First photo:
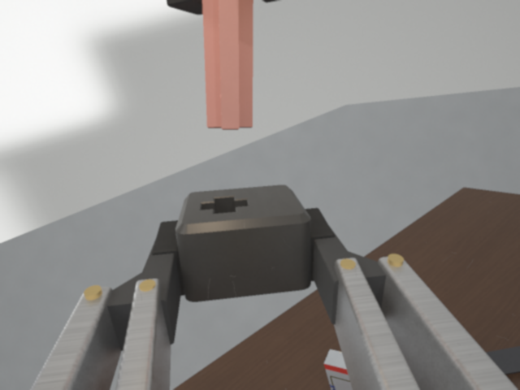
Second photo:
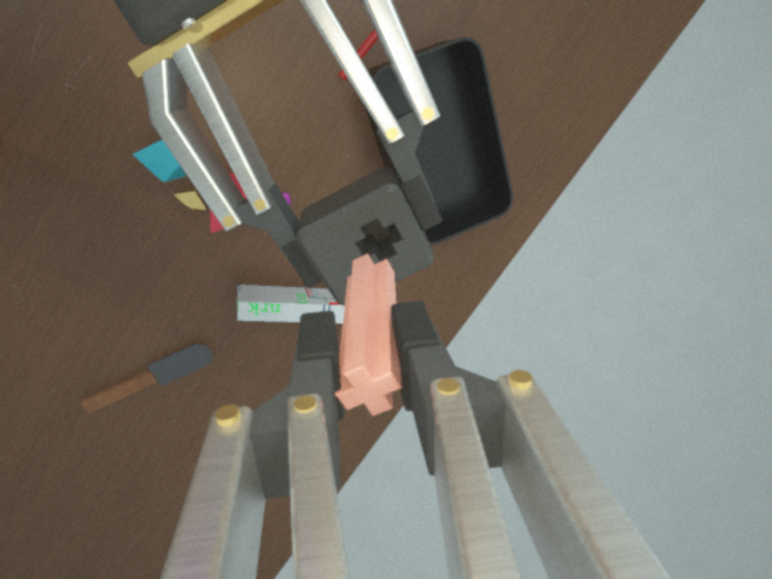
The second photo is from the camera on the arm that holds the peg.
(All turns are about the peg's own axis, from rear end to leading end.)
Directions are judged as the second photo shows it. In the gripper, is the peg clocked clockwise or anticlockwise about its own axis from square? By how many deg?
Anticlockwise, 24°

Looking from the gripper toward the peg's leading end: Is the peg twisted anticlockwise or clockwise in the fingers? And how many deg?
Anticlockwise, 24°

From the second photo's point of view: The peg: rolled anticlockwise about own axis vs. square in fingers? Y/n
Yes

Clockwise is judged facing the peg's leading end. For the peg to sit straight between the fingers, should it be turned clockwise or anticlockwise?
Anticlockwise
